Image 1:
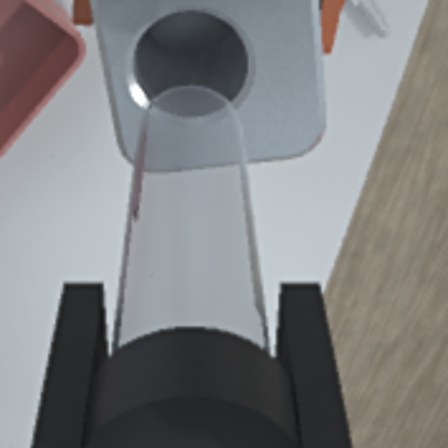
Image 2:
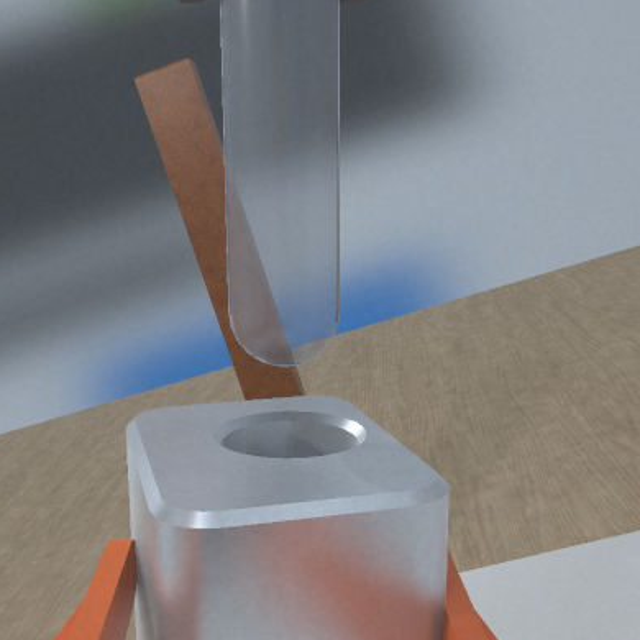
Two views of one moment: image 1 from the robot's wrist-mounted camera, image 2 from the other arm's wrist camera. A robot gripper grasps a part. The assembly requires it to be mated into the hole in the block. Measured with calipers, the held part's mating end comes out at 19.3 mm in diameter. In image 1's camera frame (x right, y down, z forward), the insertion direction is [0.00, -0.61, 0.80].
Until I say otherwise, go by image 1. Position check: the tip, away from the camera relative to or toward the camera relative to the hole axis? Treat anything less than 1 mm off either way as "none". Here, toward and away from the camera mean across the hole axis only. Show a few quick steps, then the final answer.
Image 1: tip at [189, 117], hole at [190, 67]
Image 2: tip at [284, 364], hole at [289, 432]
Let g be the gap along the axis, d the offset away from image 1's camera, and s the offset to the right in image 1
s ≈ -0.1 mm
In image 1 it looks 9.6 mm out along the axis: 0.35 g + 0.94 d = 9.6
In image 2 it looks 12.0 mm out along the axis: 0.95 g + 0.3 d - 0.04 s = 12.0
Solving: g = 10.7 mm, d = 6.2 mm
Answer: away
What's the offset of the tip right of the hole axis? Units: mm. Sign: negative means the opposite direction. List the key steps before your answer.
Tip at [189, 117], hole at [190, 67]
Gap along the axis ≈ 10.6 mm
Pushed straight in, it lands at [189, 96]
Its miss has a component of 0.6 px left
Scale that way ≈ 4.99 px/mm
Offset = 0.6 / 4.99 = 0.1 mm
Answer: -0.1
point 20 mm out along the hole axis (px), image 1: [190, 106]
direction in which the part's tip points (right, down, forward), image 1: [0.00, -0.60, 0.80]
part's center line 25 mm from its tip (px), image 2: [282, 220]
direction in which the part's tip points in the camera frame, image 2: [0.02, 0.98, 0.20]
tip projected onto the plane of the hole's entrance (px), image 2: [285, 422]
